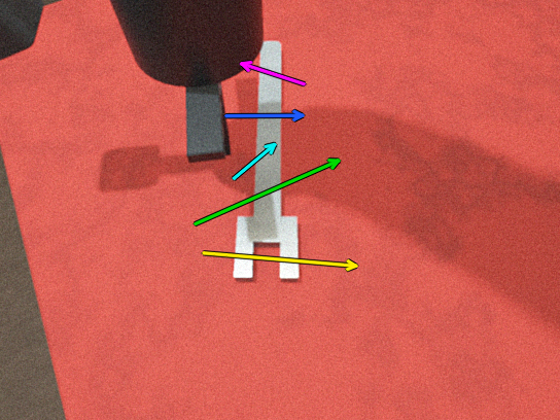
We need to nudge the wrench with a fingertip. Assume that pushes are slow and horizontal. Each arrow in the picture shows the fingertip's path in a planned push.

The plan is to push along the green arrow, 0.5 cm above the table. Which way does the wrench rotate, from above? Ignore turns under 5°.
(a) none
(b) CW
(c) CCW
c
